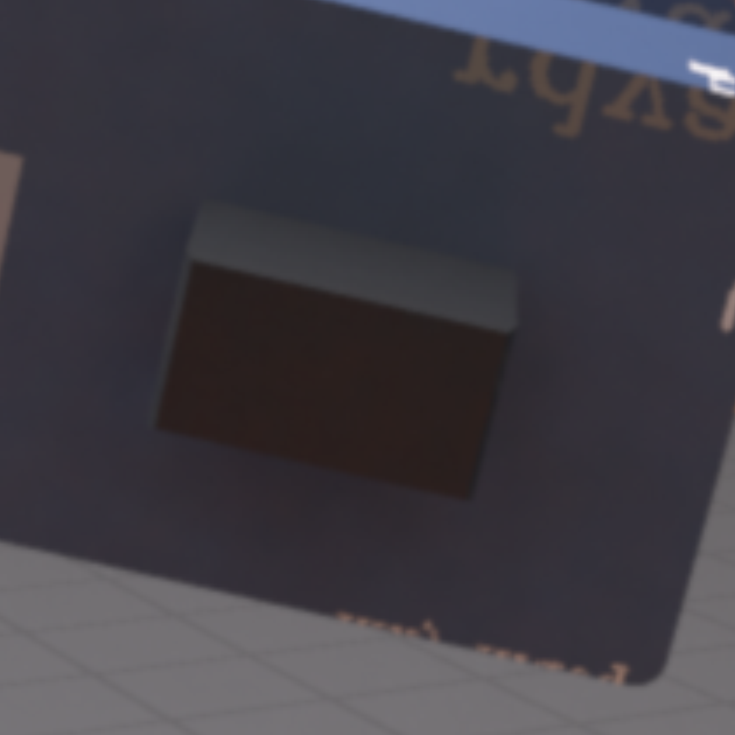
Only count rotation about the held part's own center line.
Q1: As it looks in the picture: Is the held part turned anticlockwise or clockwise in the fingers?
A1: clockwise
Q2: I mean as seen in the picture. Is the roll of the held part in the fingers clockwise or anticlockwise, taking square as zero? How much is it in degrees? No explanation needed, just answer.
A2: 11° clockwise
